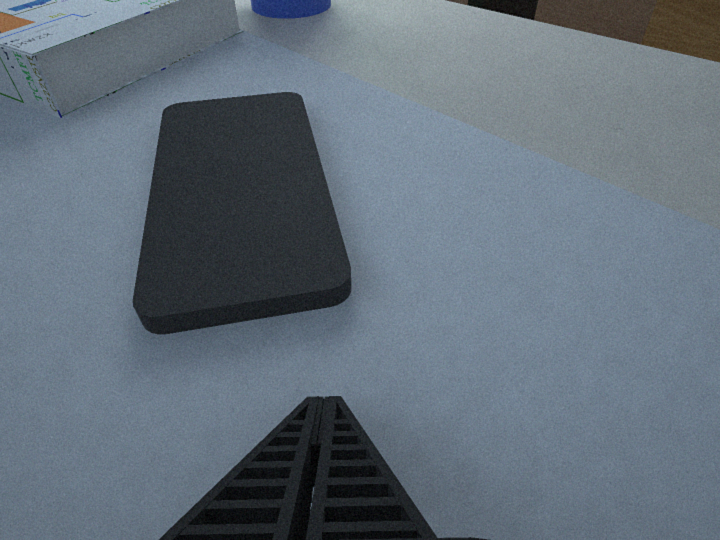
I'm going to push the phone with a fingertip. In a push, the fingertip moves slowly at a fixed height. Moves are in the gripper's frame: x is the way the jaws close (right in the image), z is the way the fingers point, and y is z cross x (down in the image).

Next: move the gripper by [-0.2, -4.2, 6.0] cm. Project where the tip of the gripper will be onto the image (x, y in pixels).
[325, 241]

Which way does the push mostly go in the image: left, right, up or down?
up

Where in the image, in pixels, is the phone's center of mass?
[240, 182]

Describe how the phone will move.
It slides, and turns counterclockwise by about 10° (seen from above).
